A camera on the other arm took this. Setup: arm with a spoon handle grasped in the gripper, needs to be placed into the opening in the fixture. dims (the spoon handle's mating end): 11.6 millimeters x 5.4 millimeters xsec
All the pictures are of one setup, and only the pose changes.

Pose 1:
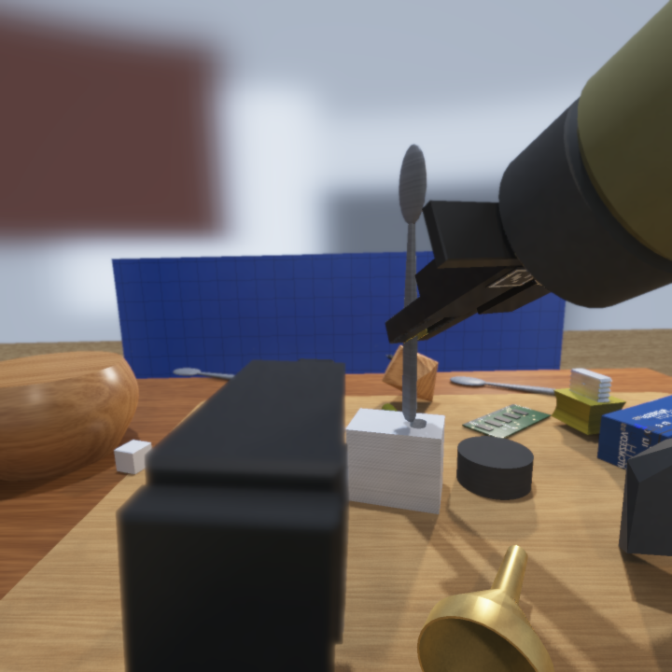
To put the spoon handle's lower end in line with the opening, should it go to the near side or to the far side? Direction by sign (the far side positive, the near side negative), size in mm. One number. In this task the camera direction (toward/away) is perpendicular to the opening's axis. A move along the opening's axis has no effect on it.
1.9
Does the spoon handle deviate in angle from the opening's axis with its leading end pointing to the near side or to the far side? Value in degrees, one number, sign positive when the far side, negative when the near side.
0
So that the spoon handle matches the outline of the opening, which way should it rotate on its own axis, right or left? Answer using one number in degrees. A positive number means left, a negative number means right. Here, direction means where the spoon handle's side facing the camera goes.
38
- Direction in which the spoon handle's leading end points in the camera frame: [0.02, 0.98, 0.20]

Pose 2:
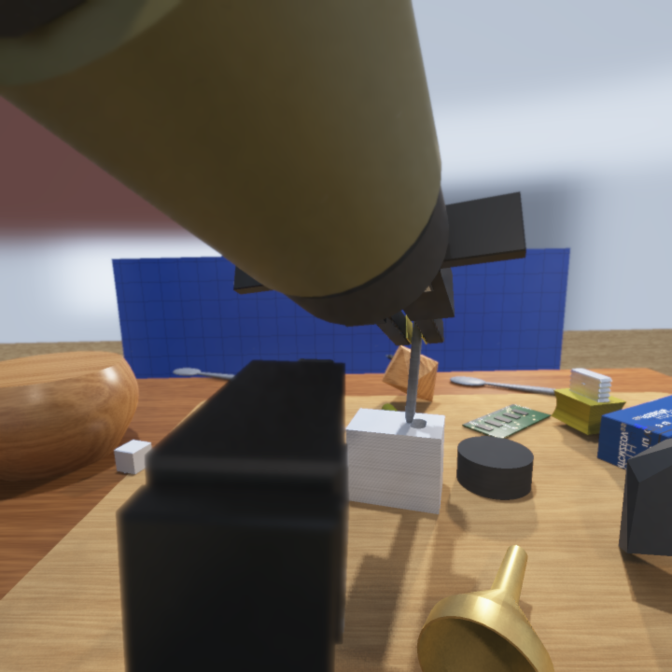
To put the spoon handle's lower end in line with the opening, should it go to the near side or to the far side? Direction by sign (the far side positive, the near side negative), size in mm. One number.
-0.7
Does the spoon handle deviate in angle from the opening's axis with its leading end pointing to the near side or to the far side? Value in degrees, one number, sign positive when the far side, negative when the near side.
0
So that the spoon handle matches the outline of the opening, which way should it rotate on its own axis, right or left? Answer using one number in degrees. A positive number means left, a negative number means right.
-2
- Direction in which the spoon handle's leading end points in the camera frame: [-0.05, 0.97, 0.22]

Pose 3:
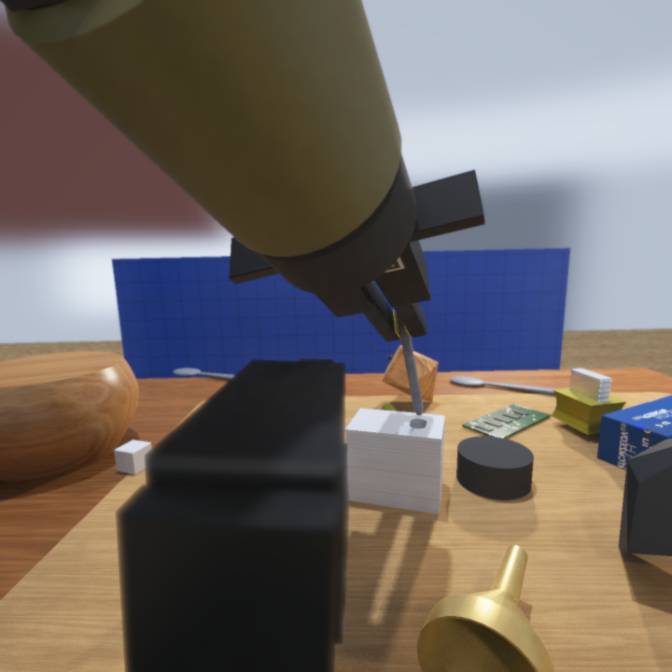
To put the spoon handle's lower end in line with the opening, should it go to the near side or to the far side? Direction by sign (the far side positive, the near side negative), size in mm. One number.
-10.1
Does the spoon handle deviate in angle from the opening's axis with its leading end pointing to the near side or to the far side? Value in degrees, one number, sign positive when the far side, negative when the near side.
-5
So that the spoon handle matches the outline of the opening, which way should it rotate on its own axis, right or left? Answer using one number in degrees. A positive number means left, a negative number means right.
0
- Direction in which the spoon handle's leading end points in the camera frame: [0.19, 0.98, 0.08]

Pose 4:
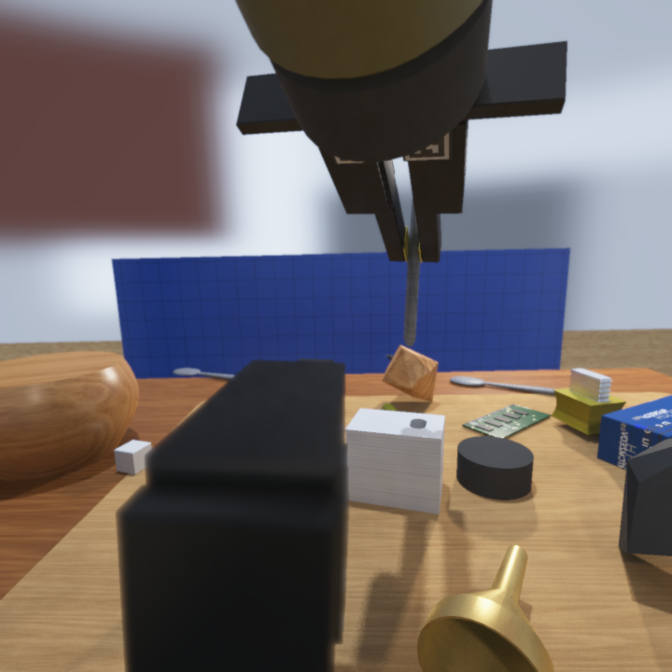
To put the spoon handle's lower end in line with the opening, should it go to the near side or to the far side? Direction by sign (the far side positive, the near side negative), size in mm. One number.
-1.0
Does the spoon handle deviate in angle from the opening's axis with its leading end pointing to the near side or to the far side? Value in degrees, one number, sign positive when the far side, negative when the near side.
1
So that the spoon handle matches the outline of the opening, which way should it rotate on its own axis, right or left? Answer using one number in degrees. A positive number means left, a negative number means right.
22
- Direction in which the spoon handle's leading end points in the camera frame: [-0.02, 0.97, 0.22]

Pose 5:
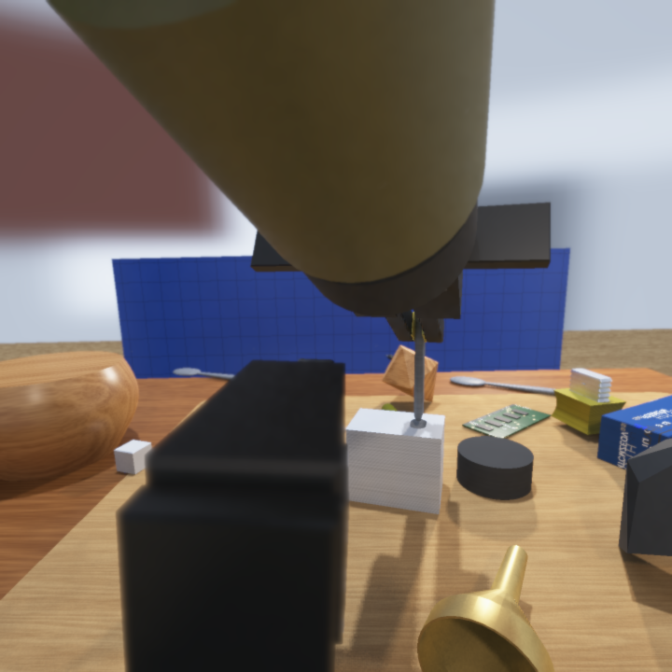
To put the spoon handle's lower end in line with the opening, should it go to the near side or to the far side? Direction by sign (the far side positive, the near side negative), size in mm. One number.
-2.7
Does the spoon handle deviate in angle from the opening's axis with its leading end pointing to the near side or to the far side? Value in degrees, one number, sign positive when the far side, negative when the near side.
0
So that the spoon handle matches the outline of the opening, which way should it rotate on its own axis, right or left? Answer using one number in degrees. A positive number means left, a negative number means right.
-1
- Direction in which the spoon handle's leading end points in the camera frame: [0.02, 0.98, 0.20]

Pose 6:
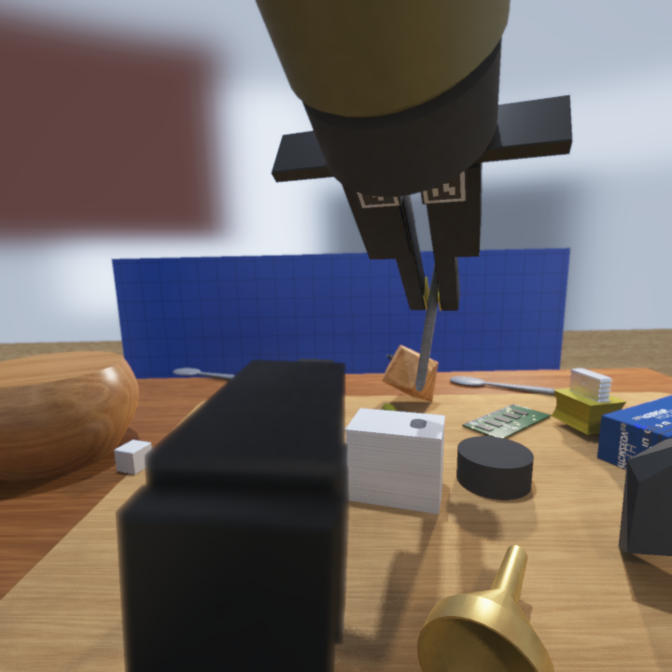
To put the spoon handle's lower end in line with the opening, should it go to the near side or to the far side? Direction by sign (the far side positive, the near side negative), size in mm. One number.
-4.5
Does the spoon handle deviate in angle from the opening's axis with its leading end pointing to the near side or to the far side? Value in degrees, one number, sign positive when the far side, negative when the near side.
1
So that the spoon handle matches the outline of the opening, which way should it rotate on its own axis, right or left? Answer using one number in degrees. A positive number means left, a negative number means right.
-2
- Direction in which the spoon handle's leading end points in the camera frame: [-0.10, 0.97, 0.23]

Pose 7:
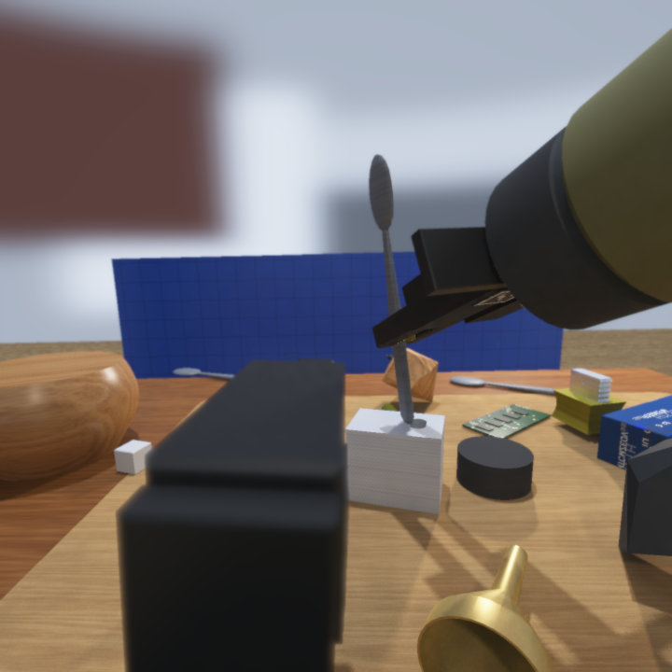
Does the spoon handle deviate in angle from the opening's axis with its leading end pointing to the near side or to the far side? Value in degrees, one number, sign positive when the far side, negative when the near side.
-1
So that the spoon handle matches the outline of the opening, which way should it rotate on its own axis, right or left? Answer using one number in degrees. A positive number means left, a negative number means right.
37
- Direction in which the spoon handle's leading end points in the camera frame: [0.14, 0.98, 0.17]

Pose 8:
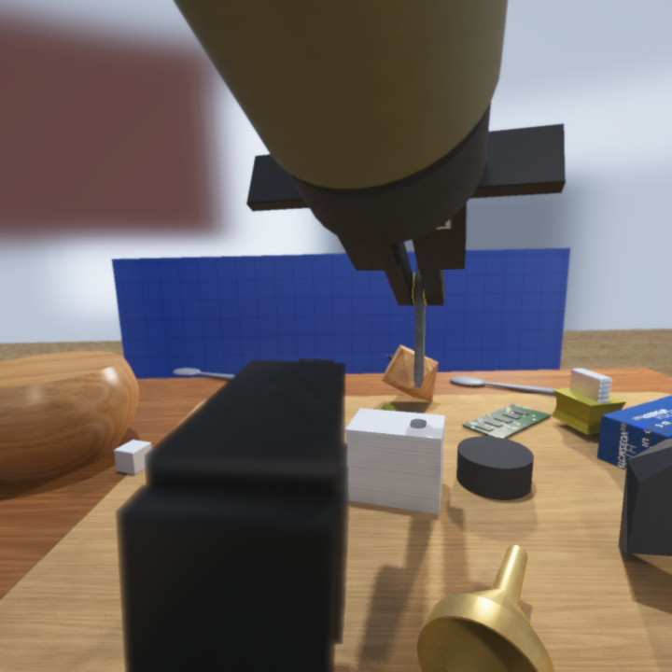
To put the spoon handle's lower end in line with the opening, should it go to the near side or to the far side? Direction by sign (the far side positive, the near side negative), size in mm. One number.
0.0
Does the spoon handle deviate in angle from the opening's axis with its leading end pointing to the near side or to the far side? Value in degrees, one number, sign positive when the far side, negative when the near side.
0
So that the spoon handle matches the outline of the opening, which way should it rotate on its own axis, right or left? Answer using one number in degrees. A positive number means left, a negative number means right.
0
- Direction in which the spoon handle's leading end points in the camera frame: [0.02, 0.98, 0.20]
